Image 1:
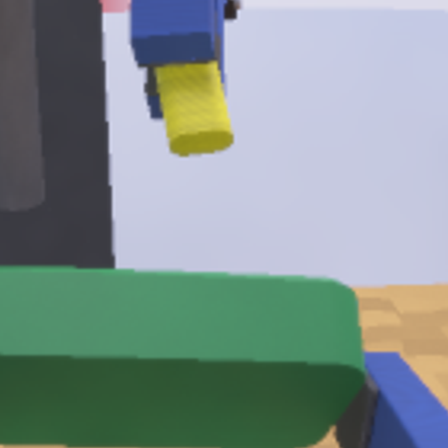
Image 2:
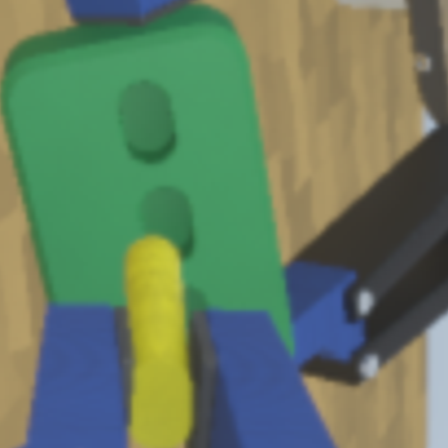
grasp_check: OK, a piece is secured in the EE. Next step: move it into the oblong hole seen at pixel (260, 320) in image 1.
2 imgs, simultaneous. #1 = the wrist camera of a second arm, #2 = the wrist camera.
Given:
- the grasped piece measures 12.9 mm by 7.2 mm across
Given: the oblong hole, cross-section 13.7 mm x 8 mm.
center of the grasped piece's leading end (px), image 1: (201, 143)
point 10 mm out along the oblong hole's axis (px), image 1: (257, 270)
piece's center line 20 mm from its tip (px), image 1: (186, 69)
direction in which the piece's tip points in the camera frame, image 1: [0.07, 0.91, -0.41]
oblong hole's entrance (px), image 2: (147, 124)
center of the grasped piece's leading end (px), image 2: (152, 279)
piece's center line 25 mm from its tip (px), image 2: (158, 387)
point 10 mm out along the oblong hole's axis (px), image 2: (150, 144)
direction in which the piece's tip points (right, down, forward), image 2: [0.02, -0.59, 0.81]
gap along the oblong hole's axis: 40.1 mm
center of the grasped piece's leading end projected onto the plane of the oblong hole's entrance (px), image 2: (138, 174)
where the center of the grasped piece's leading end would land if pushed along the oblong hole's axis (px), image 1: (212, 326)
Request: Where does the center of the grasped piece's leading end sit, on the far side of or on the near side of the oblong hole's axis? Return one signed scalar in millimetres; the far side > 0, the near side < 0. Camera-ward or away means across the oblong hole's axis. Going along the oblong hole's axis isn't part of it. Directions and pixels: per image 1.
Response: +1.3
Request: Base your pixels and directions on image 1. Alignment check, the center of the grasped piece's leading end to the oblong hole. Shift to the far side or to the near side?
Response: near side
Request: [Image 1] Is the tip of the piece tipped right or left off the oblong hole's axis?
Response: right
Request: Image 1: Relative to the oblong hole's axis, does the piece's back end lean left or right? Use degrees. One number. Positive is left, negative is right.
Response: +6
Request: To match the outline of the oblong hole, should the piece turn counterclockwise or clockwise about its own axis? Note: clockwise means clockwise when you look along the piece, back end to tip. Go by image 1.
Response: counterclockwise
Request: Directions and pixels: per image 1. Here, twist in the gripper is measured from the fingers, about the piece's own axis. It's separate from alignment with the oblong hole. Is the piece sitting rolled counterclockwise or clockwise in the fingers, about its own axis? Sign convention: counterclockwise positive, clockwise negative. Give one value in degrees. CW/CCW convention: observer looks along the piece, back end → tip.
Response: +5
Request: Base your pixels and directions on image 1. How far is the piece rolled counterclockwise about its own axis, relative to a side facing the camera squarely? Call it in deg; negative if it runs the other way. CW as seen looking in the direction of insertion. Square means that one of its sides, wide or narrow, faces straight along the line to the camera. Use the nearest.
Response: +5
